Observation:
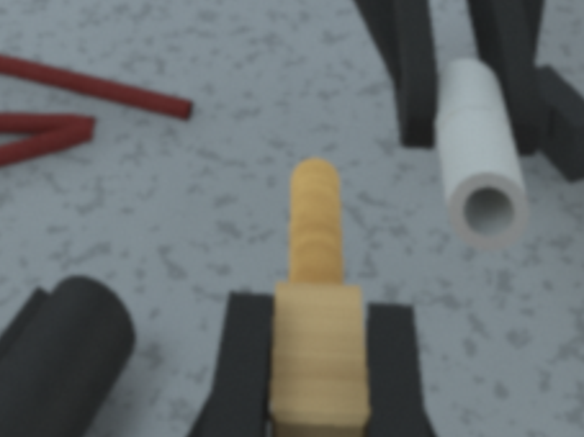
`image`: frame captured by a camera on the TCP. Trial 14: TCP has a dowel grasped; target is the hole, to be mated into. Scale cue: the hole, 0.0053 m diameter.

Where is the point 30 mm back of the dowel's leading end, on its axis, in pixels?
(317, 422)
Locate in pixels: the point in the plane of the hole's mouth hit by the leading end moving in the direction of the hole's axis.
(315, 180)
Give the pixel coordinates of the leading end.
(315, 181)
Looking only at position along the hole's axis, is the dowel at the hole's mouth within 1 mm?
yes
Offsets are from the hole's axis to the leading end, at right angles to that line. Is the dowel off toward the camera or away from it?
toward
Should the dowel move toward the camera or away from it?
away
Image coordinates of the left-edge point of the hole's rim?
(463, 212)
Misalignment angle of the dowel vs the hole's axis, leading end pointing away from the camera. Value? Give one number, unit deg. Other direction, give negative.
0
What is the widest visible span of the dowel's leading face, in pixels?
48 px
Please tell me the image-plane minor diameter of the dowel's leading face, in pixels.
47 px
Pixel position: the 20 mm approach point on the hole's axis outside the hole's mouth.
(517, 362)
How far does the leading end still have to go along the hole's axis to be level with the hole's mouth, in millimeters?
0.2 mm
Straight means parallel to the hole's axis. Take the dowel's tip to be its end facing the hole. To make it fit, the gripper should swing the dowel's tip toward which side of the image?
Right
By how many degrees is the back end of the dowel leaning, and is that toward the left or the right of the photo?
2°, toward the right.
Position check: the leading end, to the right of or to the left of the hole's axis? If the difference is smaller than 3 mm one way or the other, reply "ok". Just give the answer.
left
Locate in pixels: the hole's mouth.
(488, 211)
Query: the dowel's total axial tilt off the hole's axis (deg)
2°
